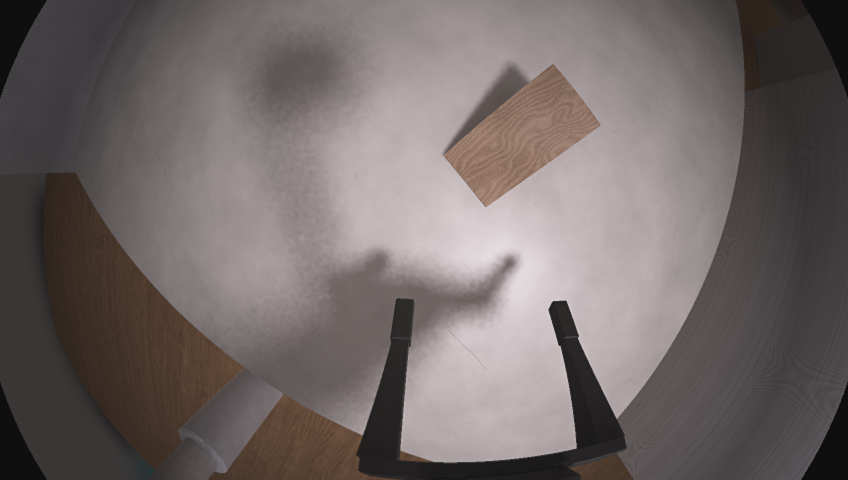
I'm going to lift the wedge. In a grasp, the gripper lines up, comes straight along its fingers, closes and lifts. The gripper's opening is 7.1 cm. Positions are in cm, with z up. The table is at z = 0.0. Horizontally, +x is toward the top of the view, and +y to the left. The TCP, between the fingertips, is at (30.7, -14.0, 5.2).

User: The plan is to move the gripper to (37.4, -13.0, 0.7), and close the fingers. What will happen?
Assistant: A finger hits the wedge on the way in.

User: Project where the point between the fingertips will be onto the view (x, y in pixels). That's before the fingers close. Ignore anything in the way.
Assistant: (458, 177)
